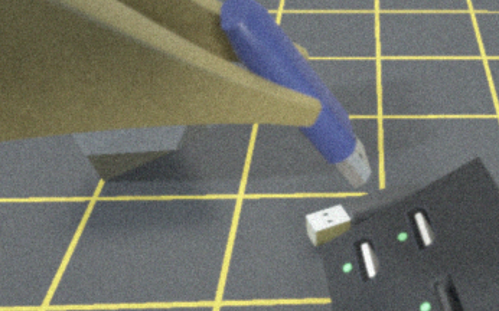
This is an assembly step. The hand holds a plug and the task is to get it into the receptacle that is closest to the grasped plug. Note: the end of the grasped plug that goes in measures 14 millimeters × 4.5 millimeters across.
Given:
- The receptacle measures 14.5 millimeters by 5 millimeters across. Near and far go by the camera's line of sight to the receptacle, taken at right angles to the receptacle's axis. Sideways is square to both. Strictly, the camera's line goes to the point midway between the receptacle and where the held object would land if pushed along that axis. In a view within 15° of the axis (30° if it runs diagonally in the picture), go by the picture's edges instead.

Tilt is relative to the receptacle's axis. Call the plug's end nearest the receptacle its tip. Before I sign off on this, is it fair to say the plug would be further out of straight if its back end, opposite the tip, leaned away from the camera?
No

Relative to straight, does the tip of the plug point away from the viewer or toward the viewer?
away

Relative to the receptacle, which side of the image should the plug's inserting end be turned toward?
Left

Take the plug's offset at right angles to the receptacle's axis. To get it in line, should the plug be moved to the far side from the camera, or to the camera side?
To the far side from the camera, 3.5 mm.

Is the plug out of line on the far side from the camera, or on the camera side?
On the camera side, 3.5 mm.

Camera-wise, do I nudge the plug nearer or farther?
farther

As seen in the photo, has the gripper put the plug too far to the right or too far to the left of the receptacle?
It has put it too far to the left.

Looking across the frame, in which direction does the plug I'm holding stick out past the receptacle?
To the left.

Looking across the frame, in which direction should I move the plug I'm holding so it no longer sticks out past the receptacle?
To the right.
